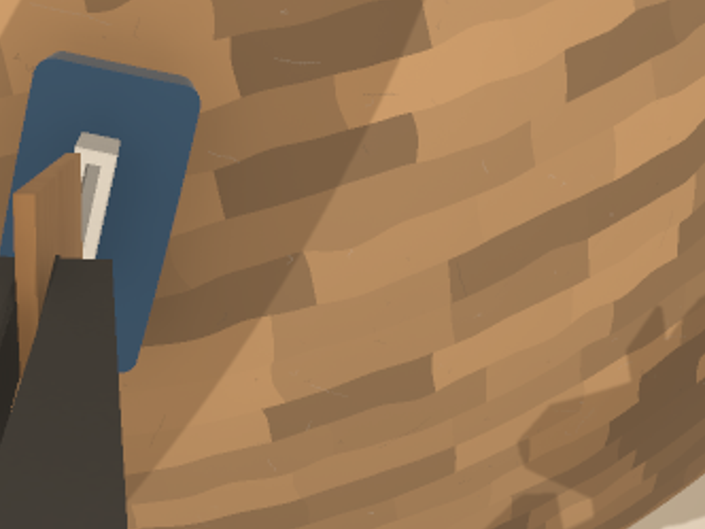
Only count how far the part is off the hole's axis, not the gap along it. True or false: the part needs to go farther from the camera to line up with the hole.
True
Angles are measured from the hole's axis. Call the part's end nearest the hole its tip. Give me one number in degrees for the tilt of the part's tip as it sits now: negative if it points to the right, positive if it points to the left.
-4°
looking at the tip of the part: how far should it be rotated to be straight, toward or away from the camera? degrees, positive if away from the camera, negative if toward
-6°
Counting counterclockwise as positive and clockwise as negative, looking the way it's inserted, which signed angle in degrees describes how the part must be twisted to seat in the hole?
-13°
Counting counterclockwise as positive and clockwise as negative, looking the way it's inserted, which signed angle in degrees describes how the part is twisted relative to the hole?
13°
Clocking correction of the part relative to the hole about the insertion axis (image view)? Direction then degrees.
CW 13 deg
